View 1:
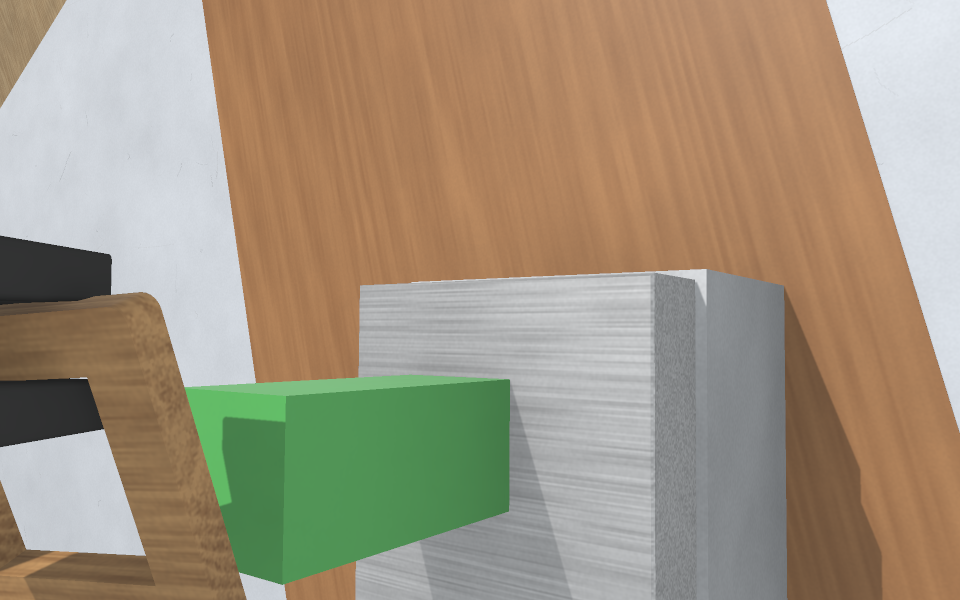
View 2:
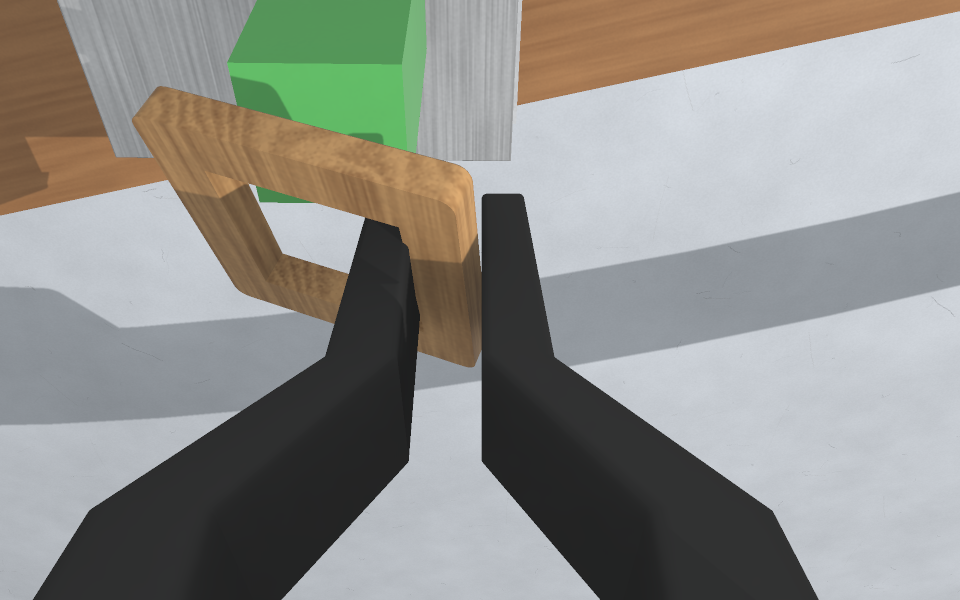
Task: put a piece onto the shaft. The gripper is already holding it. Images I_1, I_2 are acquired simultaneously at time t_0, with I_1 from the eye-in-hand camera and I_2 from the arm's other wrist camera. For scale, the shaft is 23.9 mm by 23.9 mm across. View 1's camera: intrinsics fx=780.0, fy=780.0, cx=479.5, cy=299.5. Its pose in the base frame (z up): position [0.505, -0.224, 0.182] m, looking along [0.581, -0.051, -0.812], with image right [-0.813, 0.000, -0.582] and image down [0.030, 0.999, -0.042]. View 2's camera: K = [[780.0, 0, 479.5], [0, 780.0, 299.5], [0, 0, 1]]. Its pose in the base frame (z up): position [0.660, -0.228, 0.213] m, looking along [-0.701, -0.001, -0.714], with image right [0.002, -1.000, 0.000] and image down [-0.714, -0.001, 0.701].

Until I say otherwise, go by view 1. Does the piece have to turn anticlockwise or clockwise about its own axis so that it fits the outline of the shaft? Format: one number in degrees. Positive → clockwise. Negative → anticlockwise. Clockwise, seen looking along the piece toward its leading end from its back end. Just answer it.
1

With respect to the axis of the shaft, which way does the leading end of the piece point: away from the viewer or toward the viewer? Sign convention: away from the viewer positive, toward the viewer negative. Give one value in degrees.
13

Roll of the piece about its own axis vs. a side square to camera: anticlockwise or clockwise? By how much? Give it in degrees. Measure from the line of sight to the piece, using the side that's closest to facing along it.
24° clockwise

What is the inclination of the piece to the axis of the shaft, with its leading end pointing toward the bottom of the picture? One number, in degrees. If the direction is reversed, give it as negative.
-23

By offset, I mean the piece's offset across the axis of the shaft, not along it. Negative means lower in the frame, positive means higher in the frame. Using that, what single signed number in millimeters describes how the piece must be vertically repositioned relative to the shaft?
-5 mm

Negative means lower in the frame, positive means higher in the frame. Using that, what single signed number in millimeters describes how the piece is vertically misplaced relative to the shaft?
+5 mm
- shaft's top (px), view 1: (225, 479)
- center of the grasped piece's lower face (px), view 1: (70, 461)
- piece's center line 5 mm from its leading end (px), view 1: (35, 484)
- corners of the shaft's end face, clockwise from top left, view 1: (176, 387), (285, 395), (282, 584), (172, 553)
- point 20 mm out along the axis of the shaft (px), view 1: (79, 504)
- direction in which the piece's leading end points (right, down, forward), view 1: [0.30, -0.31, 0.90]
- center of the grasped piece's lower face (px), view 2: (340, 226)
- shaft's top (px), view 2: (325, 138)
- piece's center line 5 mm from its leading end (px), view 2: (323, 257)
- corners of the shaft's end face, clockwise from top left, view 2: (227, 62), (401, 64), (410, 203), (259, 202)
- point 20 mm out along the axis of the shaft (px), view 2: (303, 223)
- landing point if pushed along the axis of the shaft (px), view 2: (359, 136)
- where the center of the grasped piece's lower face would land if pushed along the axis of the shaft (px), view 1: (224, 442)

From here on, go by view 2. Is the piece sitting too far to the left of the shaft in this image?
No
